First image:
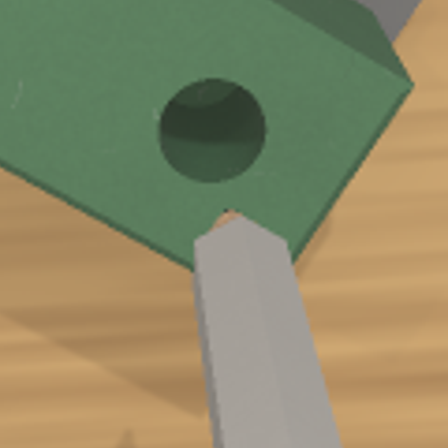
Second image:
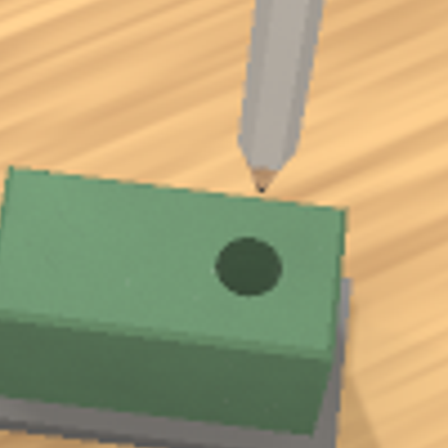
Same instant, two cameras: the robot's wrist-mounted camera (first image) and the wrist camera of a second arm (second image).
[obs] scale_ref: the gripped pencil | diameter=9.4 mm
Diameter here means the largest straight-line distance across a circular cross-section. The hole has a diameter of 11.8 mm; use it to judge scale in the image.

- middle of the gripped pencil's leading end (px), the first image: x=228, y=213
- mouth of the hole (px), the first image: x=212, y=131
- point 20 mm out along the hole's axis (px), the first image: x=224, y=194
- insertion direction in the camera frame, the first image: [0.01, -0.45, 0.89]
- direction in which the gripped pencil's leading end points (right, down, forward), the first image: [0.01, -0.45, 0.89]
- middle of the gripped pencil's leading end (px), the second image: x=260, y=191
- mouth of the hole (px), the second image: x=248, y=267
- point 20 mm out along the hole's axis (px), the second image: x=257, y=208
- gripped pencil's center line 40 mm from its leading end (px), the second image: x=283, y=41
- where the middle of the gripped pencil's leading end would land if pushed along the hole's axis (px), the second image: x=249, y=266
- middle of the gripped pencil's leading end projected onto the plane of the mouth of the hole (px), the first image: x=212, y=131
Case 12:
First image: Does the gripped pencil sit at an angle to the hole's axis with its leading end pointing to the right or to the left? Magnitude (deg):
0 degrees
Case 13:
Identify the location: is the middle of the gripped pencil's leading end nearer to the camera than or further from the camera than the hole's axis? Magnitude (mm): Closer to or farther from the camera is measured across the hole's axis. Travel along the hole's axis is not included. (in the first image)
0.0 mm
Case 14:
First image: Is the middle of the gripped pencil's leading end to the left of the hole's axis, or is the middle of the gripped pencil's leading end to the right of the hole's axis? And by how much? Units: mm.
right, 0.1 mm
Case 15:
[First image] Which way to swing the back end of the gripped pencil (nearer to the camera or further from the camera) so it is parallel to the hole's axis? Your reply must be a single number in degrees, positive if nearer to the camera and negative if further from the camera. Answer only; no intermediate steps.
0
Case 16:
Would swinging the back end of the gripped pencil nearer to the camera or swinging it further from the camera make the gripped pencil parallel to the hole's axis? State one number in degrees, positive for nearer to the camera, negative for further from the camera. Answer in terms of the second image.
0
